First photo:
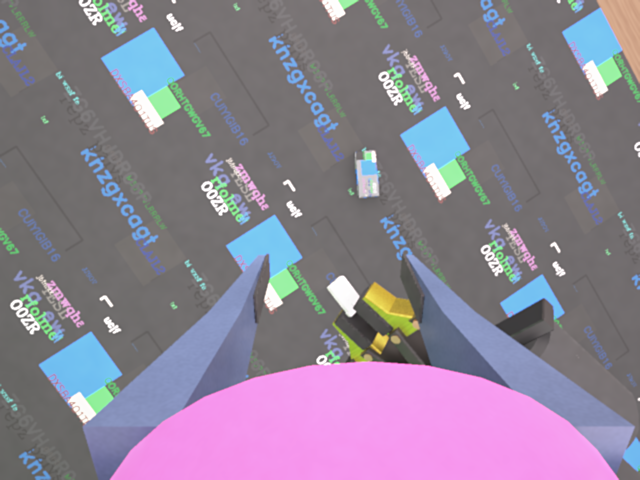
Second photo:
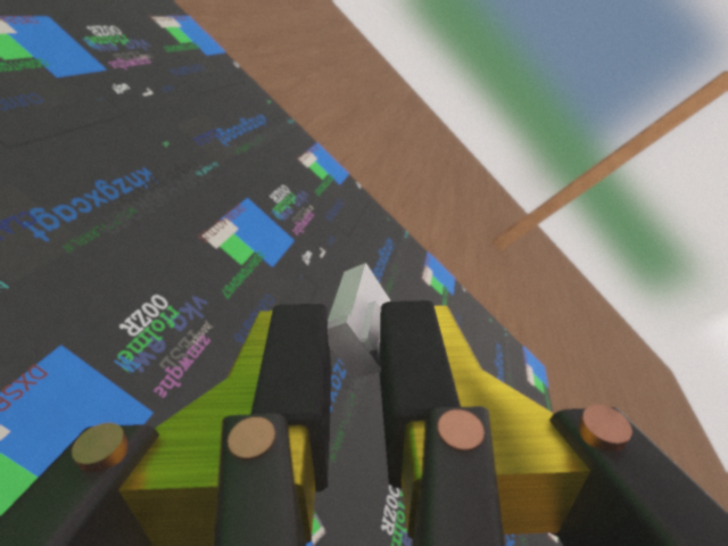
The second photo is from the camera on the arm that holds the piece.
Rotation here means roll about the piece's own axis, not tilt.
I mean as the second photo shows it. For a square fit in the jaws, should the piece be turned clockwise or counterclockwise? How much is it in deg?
Clockwise, 30°
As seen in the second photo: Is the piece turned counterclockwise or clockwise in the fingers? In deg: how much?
Counterclockwise, 30°
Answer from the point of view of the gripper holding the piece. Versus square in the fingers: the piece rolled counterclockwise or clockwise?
Counterclockwise
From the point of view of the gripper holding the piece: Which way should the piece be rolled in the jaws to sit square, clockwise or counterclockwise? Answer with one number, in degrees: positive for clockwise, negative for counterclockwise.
30
